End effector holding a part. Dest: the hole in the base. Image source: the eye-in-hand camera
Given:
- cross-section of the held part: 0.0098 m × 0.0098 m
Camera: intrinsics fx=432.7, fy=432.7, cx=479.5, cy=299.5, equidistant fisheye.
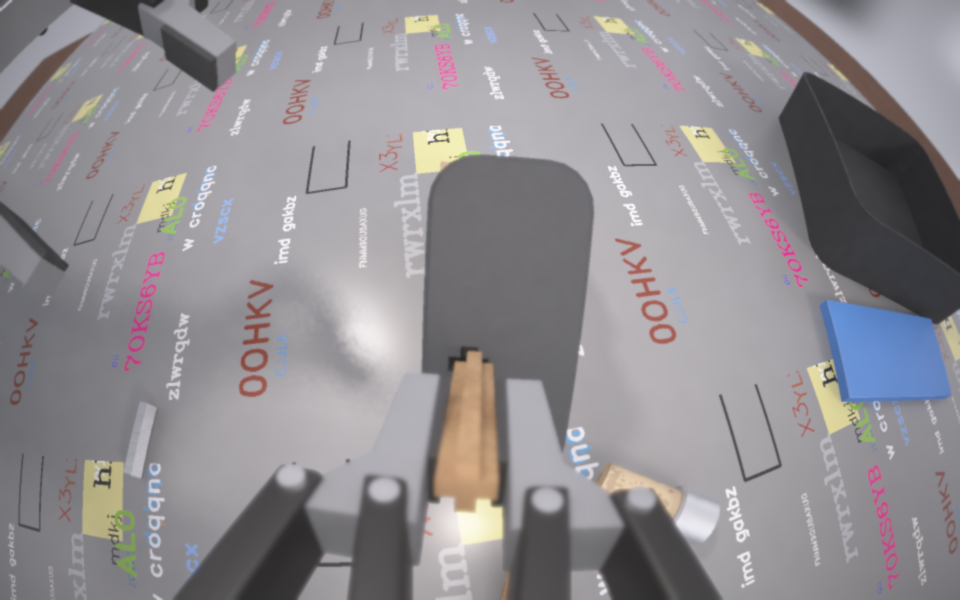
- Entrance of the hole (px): (468, 365)
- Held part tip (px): (473, 369)
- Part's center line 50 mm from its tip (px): (466, 485)
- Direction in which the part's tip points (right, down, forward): [0.01, -0.23, 0.97]
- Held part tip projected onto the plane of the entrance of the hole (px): (473, 367)

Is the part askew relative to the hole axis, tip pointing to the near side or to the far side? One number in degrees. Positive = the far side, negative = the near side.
0

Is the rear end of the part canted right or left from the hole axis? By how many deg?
0 degrees

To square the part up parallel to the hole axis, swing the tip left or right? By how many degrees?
0 degrees
